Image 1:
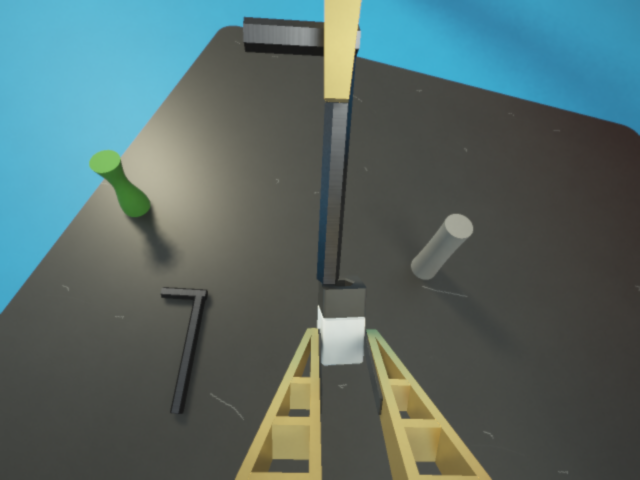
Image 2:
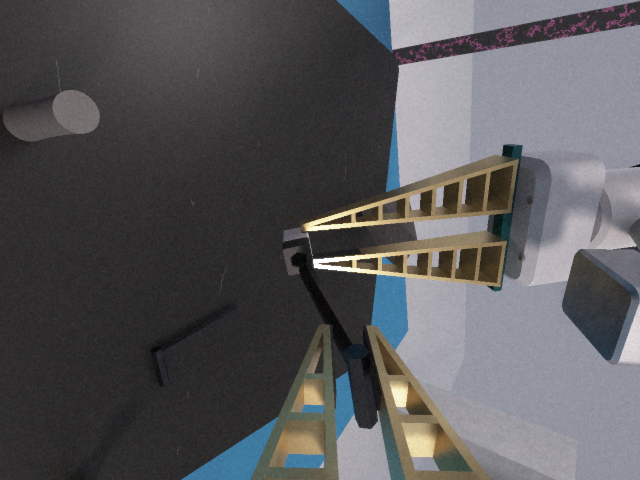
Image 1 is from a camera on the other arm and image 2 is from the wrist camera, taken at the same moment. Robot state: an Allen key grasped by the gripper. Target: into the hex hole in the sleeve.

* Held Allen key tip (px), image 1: [327, 280]
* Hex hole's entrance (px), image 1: [341, 282]
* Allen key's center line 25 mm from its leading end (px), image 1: [331, 211]
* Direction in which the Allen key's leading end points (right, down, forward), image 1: [-0.04, 0.92, 0.40]
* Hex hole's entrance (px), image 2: [298, 260]
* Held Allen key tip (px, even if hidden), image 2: [305, 270]
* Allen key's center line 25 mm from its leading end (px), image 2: [318, 292]
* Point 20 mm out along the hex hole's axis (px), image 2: [300, 278]
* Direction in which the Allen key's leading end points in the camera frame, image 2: [-0.26, -0.32, 0.91]
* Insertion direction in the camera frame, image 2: [-0.07, -0.36, 0.93]
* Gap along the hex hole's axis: 1.8 mm
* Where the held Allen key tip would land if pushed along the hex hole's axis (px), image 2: [305, 268]
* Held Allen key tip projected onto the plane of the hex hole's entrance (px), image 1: [327, 284]
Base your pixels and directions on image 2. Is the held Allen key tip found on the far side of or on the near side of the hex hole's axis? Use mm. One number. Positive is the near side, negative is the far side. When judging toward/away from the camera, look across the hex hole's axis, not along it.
-5.1
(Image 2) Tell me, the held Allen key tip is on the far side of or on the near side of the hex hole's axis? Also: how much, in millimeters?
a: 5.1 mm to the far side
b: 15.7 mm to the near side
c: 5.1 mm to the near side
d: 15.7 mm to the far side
a
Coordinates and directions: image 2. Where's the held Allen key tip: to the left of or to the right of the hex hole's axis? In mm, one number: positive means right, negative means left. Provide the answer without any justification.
+2.9
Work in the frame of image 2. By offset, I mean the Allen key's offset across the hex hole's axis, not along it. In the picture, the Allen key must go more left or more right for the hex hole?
More left
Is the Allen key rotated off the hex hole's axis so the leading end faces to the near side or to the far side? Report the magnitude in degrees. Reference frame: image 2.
1 degree to the far side
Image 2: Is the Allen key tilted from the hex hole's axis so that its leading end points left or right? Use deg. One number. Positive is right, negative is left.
-11
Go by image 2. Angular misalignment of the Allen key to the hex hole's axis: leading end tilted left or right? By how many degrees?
11 degrees left
